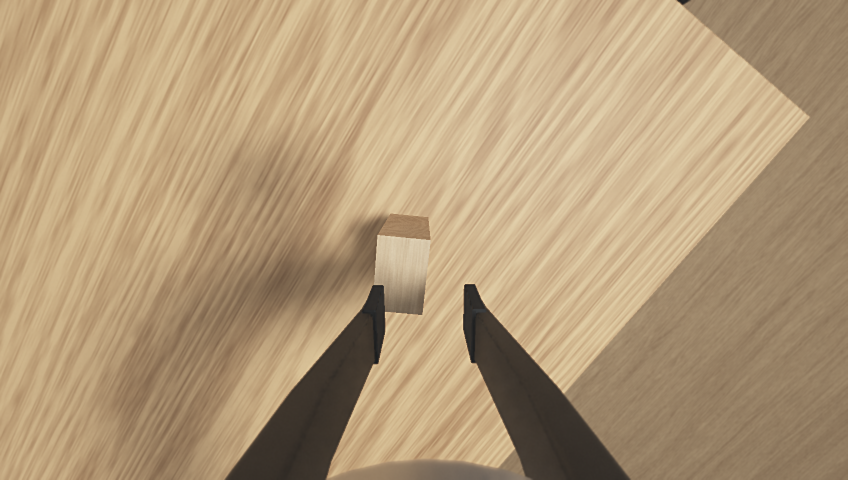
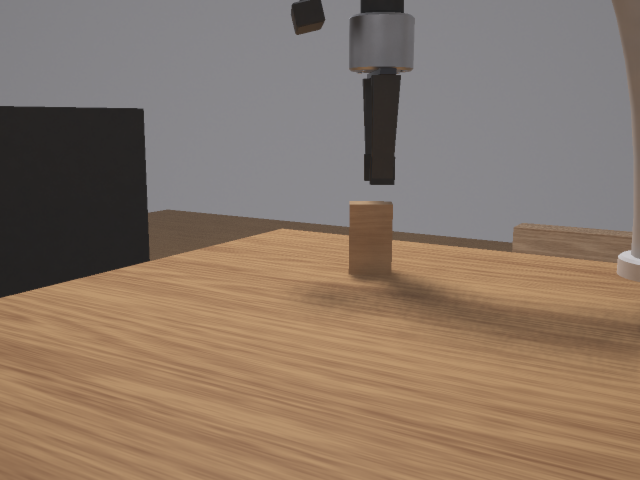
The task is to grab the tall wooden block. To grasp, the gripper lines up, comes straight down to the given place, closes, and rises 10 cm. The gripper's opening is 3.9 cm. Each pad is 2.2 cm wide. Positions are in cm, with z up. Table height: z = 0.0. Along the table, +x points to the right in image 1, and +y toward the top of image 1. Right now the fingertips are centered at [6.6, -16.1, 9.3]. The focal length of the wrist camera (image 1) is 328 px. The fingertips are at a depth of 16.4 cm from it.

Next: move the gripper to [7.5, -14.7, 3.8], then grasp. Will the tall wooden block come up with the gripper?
No

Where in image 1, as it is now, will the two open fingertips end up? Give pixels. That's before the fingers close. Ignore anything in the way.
[407, 251] and [467, 250]
